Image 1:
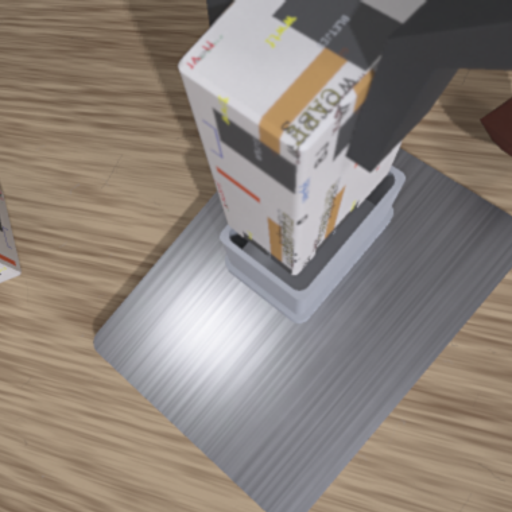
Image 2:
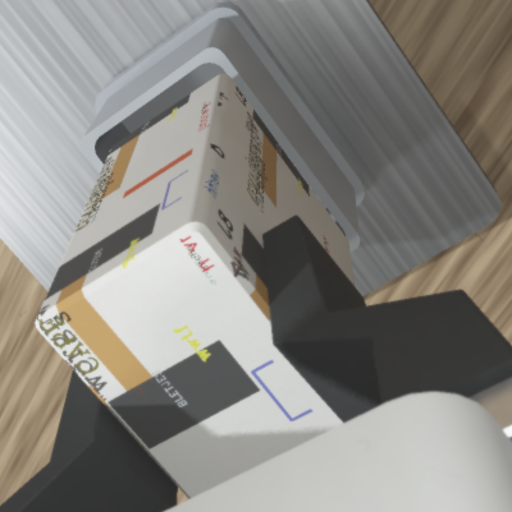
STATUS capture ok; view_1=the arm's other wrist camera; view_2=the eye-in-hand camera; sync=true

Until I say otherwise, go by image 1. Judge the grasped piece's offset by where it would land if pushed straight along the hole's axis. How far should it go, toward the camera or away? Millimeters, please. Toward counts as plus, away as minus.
+1.9 mm
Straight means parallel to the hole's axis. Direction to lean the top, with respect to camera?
Toward the camera.
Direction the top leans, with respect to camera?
Away from the camera.
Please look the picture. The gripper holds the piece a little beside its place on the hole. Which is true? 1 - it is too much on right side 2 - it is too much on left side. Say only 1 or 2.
2
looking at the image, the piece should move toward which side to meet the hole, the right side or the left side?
the right side
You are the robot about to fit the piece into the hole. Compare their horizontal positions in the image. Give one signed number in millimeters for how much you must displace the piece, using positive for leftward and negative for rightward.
-1.3 mm
